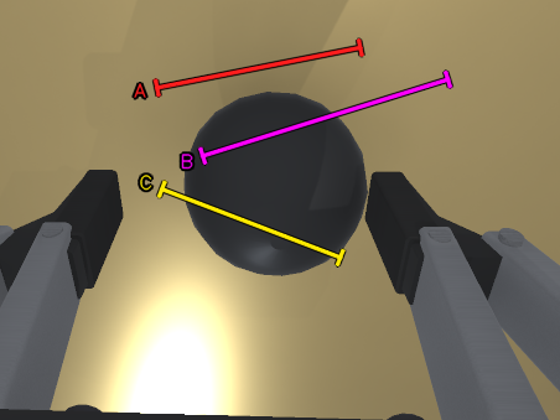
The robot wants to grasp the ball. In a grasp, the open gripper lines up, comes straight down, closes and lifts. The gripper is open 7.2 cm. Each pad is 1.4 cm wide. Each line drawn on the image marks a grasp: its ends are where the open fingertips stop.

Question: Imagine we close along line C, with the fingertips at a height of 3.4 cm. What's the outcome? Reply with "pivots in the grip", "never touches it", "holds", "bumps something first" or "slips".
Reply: holds
